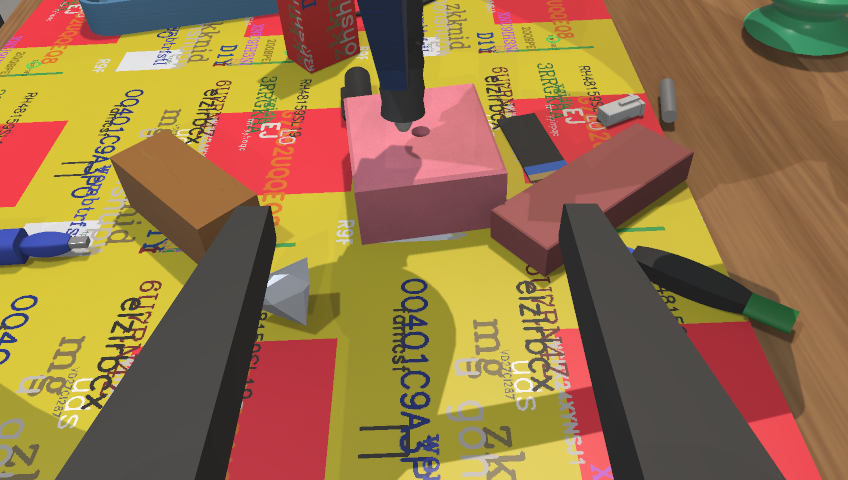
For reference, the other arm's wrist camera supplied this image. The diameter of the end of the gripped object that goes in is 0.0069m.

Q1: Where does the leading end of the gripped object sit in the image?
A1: x=403, y=129
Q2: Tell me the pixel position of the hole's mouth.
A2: x=420, y=131
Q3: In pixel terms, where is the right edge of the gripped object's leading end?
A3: x=409, y=129
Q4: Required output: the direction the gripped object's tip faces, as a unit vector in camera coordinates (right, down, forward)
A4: [0.02, 0.80, 0.60]
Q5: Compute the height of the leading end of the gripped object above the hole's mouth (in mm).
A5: 12.1
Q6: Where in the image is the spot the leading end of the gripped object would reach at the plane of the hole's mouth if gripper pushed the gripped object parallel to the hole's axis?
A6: x=405, y=154
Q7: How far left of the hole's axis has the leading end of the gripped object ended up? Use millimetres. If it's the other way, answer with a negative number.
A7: 6.7
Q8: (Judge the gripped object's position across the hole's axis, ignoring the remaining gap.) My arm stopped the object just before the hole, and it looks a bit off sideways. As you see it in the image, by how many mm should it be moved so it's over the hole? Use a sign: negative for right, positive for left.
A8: -6.7 mm
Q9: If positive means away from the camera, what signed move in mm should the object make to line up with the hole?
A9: +15.3 mm
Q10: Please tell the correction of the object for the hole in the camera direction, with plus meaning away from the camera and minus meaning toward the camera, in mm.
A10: +15.3 mm
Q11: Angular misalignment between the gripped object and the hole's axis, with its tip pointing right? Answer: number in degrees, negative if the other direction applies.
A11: -2
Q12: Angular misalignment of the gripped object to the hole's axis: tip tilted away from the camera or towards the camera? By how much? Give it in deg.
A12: 7° towards
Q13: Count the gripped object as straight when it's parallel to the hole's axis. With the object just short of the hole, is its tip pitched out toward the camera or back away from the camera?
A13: Out toward the camera
